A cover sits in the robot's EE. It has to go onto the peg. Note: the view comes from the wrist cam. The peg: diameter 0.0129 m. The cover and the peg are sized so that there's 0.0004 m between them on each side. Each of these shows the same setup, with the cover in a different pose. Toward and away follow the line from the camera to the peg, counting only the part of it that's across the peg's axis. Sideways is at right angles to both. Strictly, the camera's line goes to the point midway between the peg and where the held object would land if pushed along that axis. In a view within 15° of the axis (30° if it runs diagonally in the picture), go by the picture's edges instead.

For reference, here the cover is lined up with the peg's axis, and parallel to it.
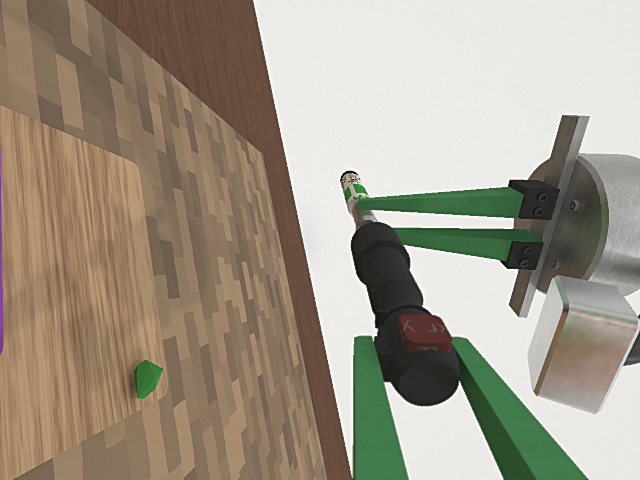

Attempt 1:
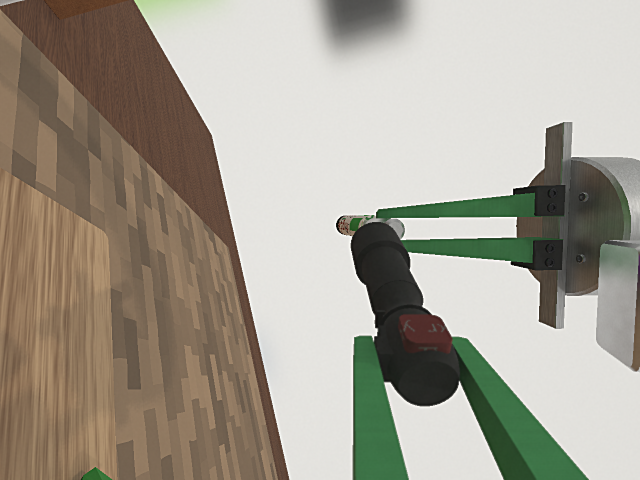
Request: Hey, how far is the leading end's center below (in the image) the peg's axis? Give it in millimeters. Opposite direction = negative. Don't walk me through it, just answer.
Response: 9
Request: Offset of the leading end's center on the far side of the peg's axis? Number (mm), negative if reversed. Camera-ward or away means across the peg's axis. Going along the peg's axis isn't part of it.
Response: -14
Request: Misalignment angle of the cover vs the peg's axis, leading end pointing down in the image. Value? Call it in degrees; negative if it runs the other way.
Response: -20.1
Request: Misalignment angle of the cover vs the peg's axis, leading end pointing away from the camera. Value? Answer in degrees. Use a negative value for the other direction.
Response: 4.7
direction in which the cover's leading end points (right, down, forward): [0.00, -0.39, 0.92]

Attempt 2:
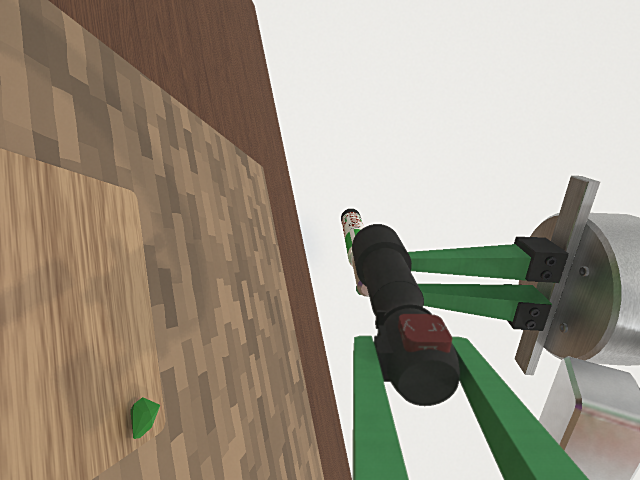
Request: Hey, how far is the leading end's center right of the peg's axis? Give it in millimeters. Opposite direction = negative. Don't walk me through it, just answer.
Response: 10
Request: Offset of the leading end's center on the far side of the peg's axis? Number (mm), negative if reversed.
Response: -25
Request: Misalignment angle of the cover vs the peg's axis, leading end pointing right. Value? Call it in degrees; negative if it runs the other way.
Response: 0.1
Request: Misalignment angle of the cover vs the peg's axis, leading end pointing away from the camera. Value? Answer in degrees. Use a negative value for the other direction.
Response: 0.7
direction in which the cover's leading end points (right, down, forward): [0.01, -0.38, 0.93]

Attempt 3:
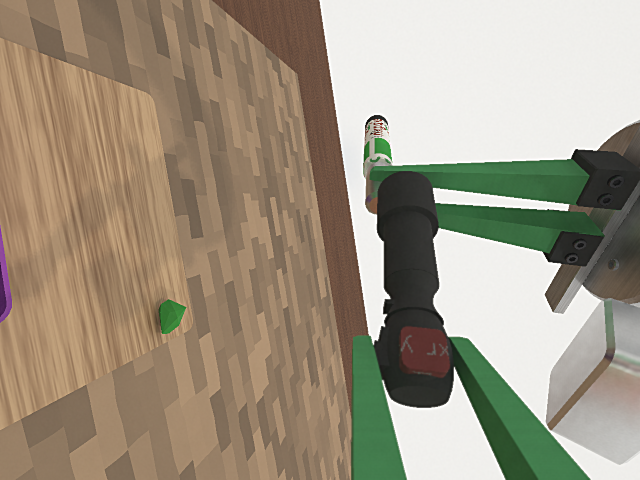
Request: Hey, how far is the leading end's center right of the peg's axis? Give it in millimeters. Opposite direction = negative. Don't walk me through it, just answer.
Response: 12
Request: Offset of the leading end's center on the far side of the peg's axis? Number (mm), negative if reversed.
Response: -6
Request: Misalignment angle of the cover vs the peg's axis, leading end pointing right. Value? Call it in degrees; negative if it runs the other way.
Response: 2.5
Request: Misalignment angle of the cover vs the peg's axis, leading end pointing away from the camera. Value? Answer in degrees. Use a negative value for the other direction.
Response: -9.2
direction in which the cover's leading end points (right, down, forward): [0.14, -0.71, 0.69]

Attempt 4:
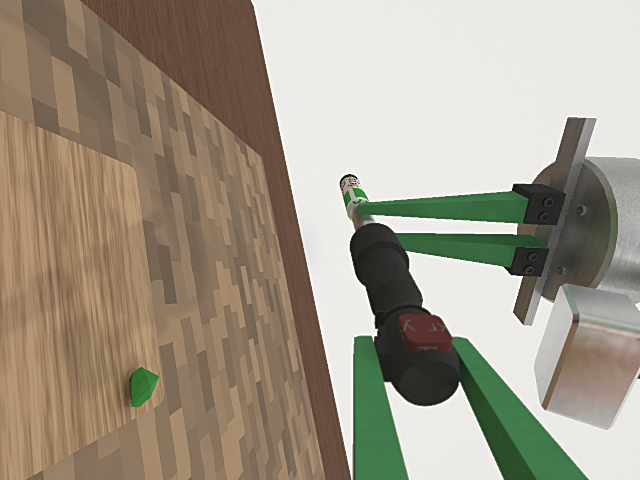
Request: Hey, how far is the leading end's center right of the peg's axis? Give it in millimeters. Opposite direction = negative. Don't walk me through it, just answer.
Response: 0
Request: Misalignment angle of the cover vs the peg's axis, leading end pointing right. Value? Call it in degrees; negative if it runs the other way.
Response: -0.3
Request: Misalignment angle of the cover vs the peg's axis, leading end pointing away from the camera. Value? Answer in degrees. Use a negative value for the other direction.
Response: -0.3
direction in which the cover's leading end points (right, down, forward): [-0.01, -0.38, 0.92]

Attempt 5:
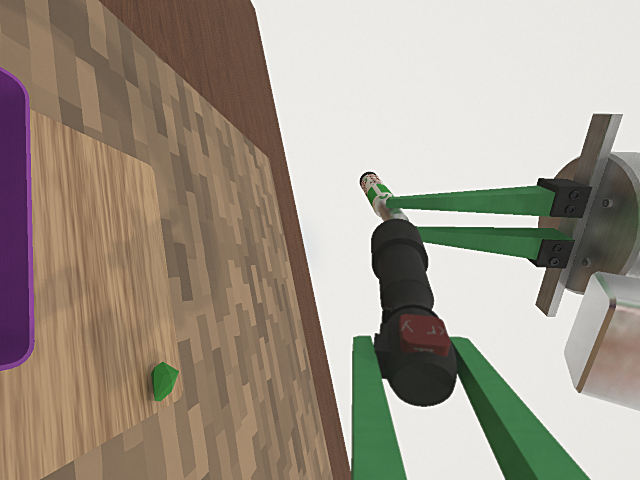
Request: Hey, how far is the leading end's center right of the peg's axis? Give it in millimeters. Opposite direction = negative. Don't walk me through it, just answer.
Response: -7
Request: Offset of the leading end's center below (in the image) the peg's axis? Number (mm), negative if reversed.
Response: -1
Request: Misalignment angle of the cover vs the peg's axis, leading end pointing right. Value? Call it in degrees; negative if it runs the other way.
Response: 7.5
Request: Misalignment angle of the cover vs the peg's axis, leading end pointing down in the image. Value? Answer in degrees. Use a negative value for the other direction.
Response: -2.5
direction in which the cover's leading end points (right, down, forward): [0.13, -0.41, 0.90]

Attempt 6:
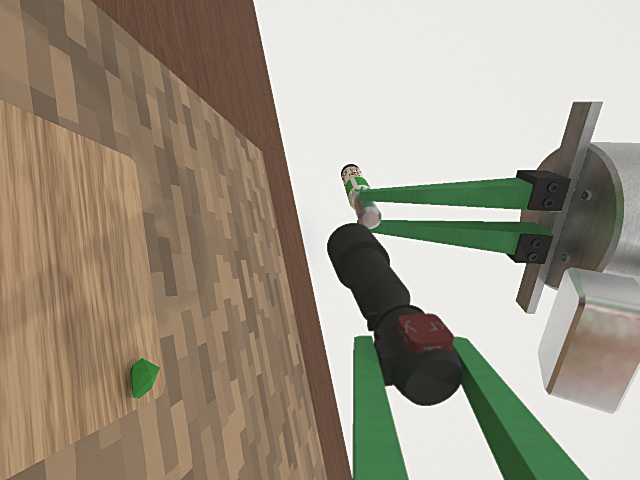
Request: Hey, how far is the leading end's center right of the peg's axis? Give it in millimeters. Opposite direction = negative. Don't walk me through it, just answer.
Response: -14
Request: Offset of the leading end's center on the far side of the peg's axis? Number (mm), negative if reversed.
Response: 3
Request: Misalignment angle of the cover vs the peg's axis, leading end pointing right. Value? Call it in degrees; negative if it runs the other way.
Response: -8.4
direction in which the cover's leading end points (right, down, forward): [-0.16, -0.38, 0.91]

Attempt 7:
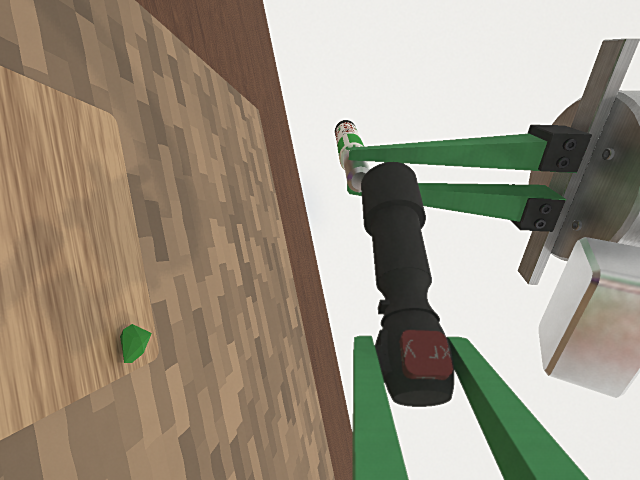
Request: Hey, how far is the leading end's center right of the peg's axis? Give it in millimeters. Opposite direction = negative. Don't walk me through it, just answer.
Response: 11
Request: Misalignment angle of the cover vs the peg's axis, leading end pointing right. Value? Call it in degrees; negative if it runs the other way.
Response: 9.9
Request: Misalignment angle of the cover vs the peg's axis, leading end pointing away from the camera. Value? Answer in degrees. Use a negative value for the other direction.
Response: -17.8
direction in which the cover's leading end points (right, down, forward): [0.03, -0.76, 0.65]
